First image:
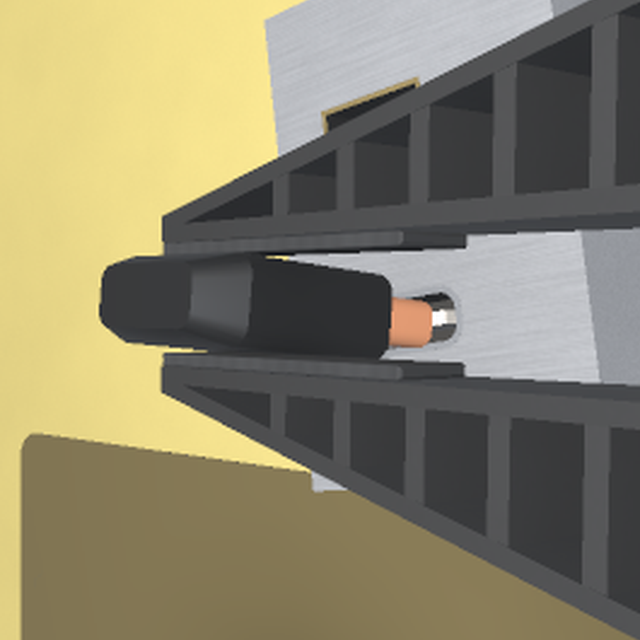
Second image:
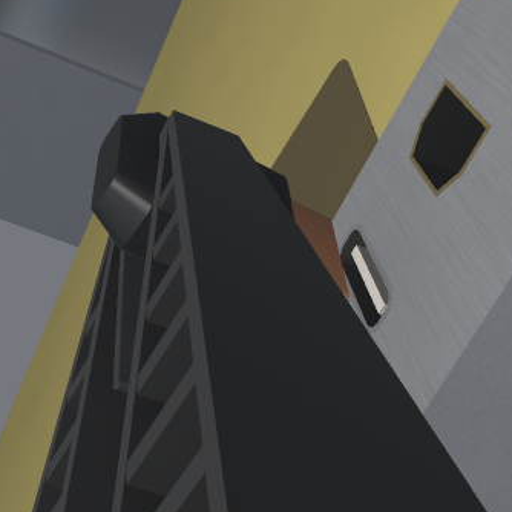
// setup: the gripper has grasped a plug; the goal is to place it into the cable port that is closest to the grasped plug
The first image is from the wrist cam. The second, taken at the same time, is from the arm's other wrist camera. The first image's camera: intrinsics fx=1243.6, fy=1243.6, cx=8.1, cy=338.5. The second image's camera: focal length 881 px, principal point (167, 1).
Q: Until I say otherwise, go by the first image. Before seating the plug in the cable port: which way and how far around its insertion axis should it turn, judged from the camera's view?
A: counterclockwise 9°

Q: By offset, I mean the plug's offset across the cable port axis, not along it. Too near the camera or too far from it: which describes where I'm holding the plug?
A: Too near the camera.

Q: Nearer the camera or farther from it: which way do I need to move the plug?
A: Farther from it.

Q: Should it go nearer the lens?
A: No

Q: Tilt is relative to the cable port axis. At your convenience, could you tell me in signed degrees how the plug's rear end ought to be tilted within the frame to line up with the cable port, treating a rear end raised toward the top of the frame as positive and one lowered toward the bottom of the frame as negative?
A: -5°

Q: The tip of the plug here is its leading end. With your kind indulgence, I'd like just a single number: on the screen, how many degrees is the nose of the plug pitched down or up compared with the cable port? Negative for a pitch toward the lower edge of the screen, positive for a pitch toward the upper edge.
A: -5°

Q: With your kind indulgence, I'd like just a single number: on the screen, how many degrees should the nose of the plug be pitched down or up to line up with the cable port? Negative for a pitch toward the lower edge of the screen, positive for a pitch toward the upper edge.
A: +5°
